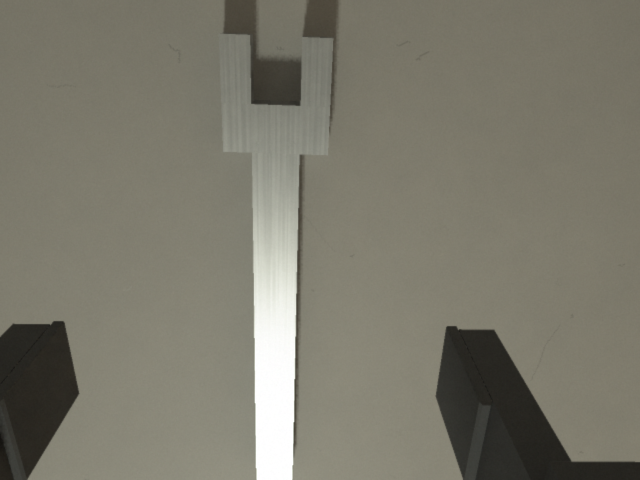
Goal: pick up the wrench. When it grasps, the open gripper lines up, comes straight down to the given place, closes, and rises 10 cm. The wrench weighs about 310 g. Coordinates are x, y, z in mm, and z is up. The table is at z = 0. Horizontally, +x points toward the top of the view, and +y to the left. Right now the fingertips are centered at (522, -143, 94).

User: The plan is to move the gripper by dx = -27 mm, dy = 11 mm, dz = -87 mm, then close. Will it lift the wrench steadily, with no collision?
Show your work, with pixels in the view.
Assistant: Open fingertips: (150, 279) and (355, 282)
Their height above the table: 7 mm
Way in: clear.
The fingers overlap it by 3 mm from their tips.
Width at the pads: 16 mm
Once gripped, the pads press on it head-on.
Weight: about 310 g
Center of mass: (275, 278), 0 mm horizontally from the middle of where it's gripped
The pads can hold that.
Answer: Yes
